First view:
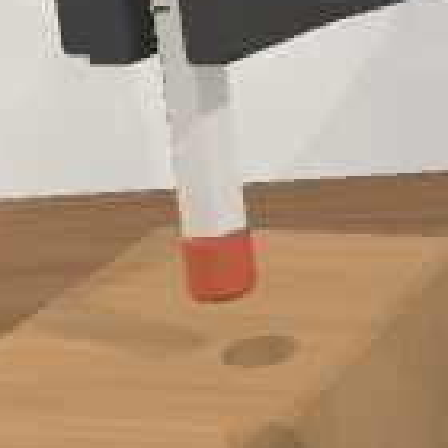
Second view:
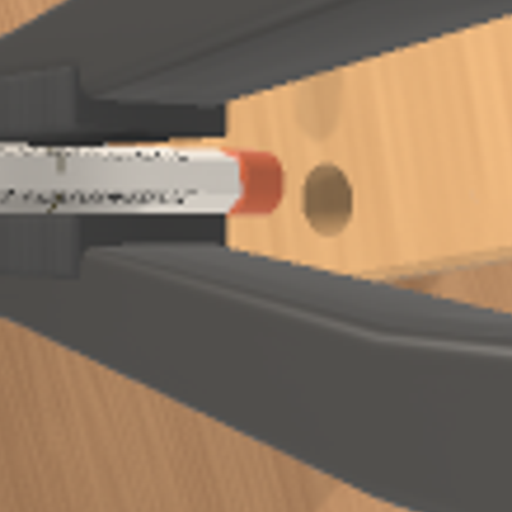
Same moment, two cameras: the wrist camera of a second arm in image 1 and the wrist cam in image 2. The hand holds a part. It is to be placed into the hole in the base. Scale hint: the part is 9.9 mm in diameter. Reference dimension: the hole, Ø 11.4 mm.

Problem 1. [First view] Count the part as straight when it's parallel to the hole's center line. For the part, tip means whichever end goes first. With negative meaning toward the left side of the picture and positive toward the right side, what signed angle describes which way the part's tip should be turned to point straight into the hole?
-2°
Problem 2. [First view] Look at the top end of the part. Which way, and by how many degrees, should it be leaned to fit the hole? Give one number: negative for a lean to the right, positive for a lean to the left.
-2°
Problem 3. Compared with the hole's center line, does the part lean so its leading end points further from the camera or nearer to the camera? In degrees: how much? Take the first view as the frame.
3° nearer
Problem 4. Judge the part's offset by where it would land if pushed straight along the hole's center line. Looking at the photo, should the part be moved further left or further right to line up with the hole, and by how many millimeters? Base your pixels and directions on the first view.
Further right, 4 mm
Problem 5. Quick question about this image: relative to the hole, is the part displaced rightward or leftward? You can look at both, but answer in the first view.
It's displaced leftward.
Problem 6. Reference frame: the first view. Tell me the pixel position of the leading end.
(223, 293)
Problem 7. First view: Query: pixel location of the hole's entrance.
(261, 351)
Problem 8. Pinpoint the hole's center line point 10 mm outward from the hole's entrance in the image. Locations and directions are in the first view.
(255, 284)
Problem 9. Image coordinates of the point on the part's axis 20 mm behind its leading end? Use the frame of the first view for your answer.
(204, 156)
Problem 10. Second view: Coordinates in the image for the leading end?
(267, 183)
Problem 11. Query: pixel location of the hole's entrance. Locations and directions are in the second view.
(327, 200)
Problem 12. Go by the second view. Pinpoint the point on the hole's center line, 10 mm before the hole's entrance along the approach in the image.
(281, 203)
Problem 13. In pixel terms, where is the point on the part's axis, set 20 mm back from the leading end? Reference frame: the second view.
(168, 181)
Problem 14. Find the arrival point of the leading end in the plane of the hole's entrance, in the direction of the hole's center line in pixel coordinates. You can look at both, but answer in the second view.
(311, 180)
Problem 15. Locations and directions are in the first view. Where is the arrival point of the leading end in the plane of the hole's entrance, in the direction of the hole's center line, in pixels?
(229, 358)
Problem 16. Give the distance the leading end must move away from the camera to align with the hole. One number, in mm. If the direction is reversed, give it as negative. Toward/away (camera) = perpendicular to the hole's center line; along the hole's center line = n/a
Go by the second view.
-3
